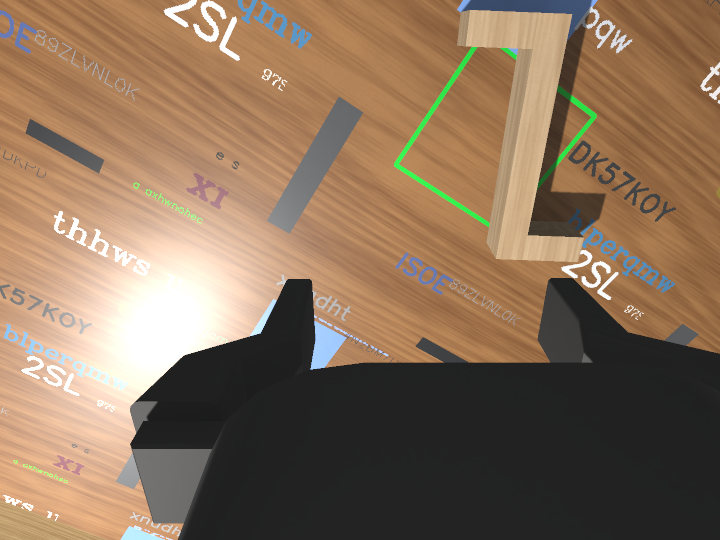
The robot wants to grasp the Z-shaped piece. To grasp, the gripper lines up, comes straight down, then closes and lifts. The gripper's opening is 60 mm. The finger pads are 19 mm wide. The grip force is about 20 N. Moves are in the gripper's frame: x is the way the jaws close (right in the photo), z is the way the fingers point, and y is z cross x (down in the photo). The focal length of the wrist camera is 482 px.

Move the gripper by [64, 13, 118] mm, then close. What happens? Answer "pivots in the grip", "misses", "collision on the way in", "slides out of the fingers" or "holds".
misses

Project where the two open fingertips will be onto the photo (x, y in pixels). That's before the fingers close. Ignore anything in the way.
[467, 209] and [589, 208]
